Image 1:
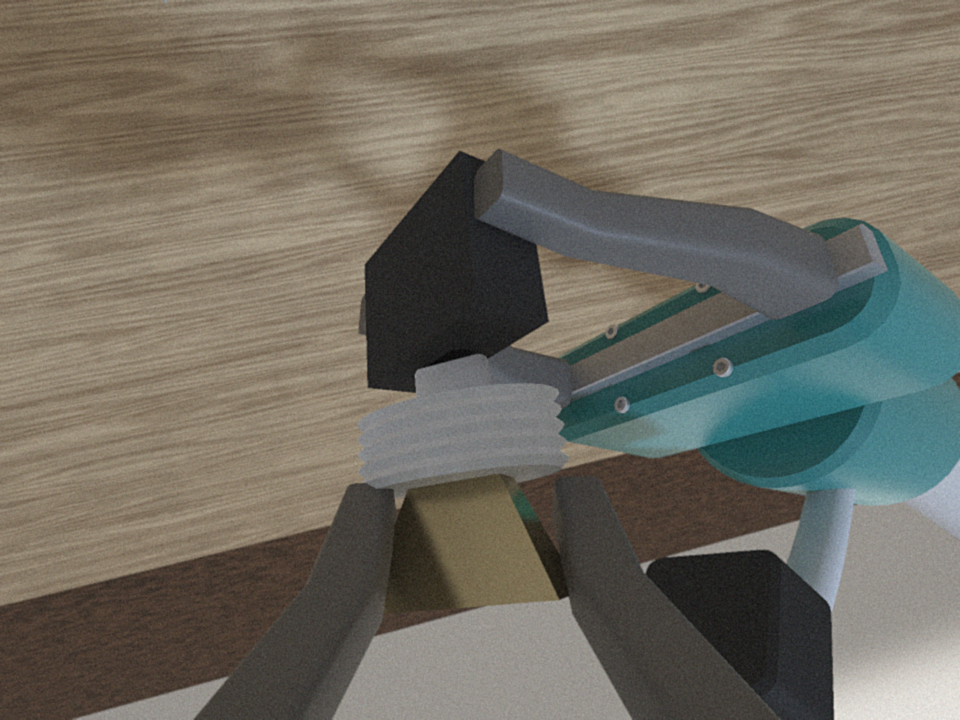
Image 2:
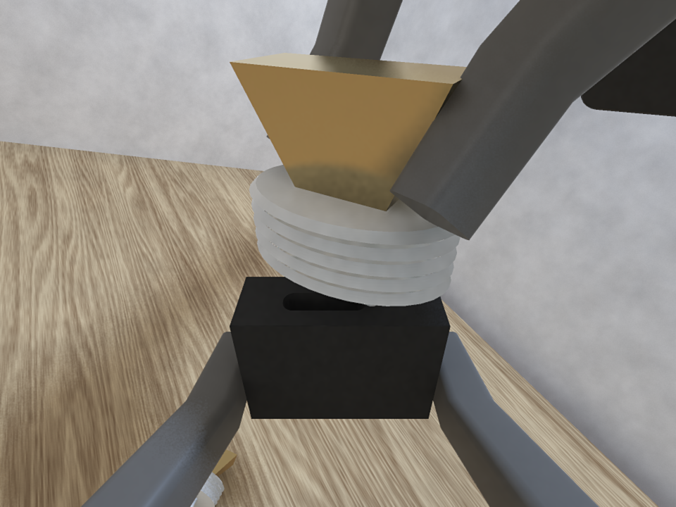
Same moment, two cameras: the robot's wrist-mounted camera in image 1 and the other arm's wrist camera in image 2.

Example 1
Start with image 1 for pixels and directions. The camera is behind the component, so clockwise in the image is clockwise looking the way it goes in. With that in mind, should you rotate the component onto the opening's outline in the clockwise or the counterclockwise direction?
Rotate it in the counterclockwise direction.
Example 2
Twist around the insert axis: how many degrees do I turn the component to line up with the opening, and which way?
31°, counterclockwise
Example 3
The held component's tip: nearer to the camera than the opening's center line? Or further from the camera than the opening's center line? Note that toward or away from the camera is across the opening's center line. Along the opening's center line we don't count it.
Nearer
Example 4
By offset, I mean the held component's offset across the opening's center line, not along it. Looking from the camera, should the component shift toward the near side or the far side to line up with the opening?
Far side
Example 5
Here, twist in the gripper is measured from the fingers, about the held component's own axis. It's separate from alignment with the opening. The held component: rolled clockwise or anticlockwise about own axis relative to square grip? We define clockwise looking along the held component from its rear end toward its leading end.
Anticlockwise
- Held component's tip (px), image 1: [450, 364]
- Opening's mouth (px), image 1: [443, 365]
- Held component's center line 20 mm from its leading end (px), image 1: [459, 464]
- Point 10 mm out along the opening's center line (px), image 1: [447, 411]
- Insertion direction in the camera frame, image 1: [-0.10, -0.93, 0.36]
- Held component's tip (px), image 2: [346, 291]
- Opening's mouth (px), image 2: [324, 301]
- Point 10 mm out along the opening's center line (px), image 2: [323, 263]
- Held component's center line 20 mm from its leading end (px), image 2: [347, 207]
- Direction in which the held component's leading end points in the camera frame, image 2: [0.00, 0.82, 0.57]
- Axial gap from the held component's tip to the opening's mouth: 1.8 mm
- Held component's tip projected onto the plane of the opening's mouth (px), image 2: [346, 297]
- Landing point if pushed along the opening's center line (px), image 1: [449, 356]
